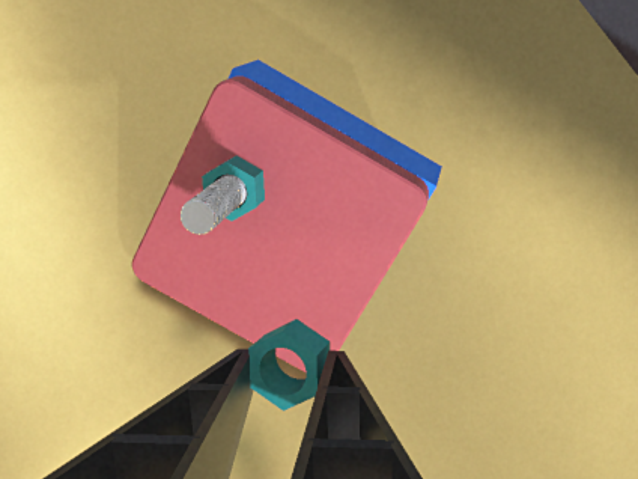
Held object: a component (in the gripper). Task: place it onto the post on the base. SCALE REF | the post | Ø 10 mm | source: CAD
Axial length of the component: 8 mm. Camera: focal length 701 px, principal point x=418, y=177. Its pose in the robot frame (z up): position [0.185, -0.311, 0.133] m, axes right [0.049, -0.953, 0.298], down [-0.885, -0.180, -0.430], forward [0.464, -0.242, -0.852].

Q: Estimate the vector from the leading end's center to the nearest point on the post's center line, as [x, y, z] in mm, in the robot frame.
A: [17.5, 36.8, 2.5]
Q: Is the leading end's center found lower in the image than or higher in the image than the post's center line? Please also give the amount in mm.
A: 23.1 mm lower
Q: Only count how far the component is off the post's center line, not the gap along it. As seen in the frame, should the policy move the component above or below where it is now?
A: Above
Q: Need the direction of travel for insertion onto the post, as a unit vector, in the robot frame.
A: [0.69, -0.28, -0.67]
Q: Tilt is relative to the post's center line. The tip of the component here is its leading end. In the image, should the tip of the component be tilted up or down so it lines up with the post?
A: up
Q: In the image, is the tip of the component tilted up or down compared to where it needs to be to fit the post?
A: down
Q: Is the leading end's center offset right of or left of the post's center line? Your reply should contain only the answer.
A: right
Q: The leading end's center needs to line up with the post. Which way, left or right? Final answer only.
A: left
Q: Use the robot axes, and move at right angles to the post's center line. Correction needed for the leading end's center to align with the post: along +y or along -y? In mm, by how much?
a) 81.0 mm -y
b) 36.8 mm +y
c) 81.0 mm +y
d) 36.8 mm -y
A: b
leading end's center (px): x=297, y=356
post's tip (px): x=197, y=217
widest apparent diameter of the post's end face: 37 px
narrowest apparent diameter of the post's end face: 32 px
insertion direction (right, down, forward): [0.10, -0.27, 0.96]
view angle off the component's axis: 32 deg
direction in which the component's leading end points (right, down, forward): [0.22, -0.15, 0.96]
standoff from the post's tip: 27.6 mm
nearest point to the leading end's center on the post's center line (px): x=148, y=257
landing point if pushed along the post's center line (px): x=325, y=303
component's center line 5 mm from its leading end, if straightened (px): x=291, y=367
